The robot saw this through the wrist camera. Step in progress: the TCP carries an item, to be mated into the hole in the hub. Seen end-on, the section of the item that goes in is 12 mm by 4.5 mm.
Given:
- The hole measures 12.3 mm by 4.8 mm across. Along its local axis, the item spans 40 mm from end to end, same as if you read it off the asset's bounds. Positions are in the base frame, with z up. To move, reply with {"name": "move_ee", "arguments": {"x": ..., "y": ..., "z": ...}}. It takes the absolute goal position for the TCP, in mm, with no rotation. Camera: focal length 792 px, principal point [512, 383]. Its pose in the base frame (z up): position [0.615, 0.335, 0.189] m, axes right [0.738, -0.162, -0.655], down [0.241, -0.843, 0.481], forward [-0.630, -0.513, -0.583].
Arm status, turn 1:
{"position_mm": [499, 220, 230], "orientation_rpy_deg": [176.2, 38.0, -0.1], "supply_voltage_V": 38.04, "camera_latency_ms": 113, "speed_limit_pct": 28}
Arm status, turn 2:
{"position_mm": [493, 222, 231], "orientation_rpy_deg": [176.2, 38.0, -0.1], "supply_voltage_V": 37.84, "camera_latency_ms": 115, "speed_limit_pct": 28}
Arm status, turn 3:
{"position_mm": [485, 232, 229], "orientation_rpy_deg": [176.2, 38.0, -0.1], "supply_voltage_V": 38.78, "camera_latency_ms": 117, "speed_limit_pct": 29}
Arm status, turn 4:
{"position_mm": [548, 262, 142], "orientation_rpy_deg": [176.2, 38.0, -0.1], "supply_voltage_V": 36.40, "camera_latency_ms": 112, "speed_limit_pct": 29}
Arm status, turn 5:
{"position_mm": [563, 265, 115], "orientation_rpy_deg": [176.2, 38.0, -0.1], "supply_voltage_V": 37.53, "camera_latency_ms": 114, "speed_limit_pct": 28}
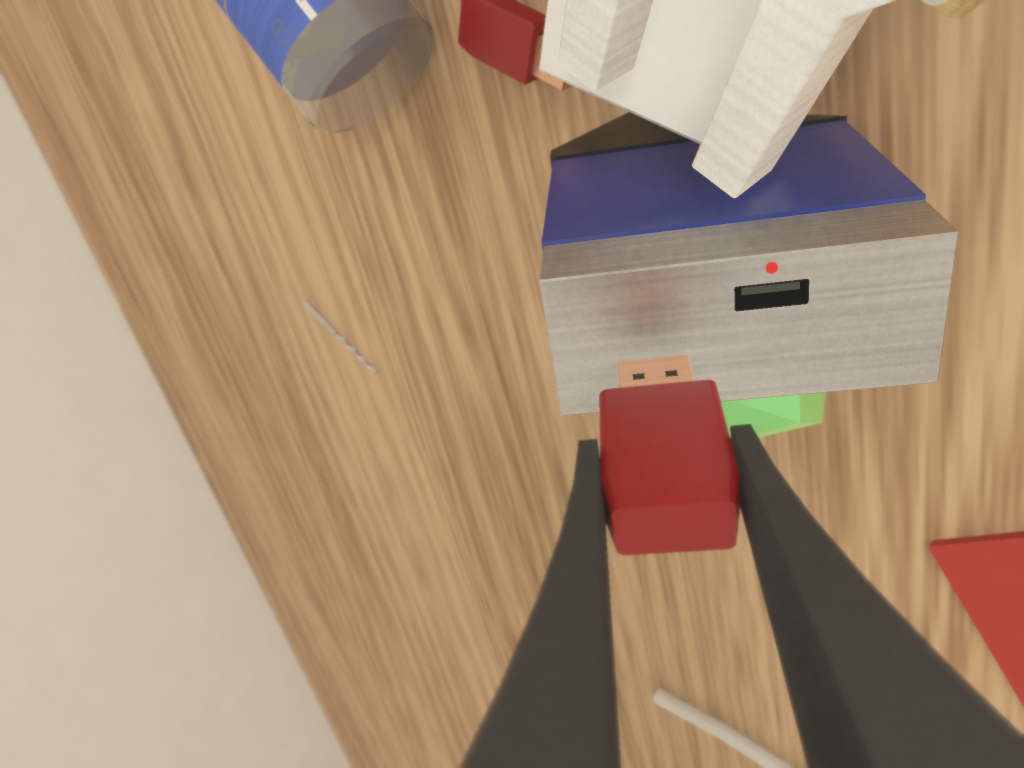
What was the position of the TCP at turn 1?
[499, 220, 230]
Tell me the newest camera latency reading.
114 ms
